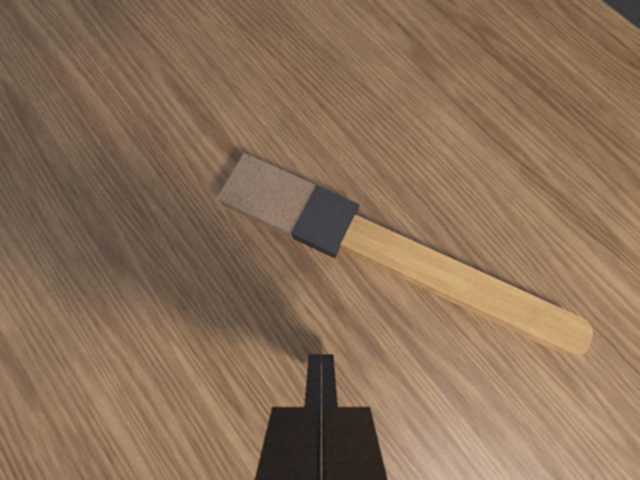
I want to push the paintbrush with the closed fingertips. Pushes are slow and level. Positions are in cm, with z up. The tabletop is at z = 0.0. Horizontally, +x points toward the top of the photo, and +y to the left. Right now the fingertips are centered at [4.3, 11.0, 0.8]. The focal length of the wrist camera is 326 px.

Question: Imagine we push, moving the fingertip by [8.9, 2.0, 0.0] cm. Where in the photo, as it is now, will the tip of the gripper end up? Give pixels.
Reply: [284, 192]

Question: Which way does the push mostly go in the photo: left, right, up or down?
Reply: up

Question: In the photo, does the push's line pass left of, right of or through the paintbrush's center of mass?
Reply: Left of it

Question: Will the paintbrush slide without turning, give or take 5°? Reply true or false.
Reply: false
